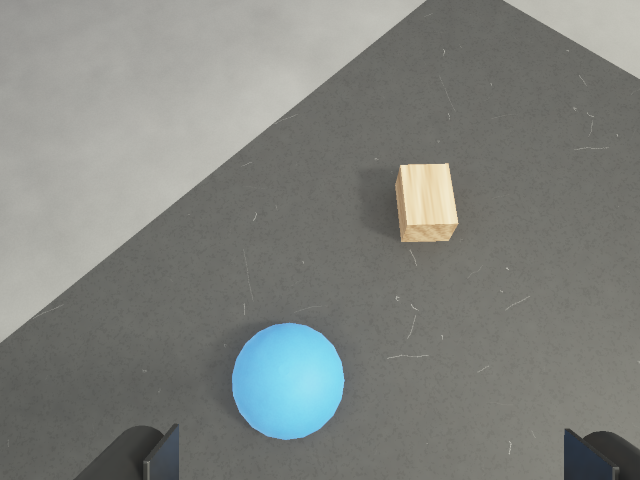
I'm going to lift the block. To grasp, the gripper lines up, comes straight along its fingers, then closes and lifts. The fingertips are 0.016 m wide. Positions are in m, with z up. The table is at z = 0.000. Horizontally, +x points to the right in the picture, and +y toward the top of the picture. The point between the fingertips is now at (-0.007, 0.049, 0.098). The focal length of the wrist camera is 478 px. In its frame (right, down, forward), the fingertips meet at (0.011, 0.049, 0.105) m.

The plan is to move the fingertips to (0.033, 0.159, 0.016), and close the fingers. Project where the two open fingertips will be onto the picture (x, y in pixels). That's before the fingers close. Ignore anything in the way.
(340, 204) and (519, 205)

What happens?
It's held firmly, and lifts cleanly.

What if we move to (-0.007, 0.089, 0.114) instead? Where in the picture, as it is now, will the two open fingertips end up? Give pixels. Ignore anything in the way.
(181, 265) and (557, 268)

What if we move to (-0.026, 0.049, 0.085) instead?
(116, 460) and (459, 464)

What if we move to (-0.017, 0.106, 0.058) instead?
(203, 277) and (446, 279)

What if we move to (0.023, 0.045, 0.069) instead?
(318, 474) and (629, 479)

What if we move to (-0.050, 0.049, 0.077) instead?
(36, 460) and (359, 464)

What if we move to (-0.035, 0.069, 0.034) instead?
(156, 398) and (389, 400)

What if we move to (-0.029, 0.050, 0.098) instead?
(78, 456) and (459, 461)
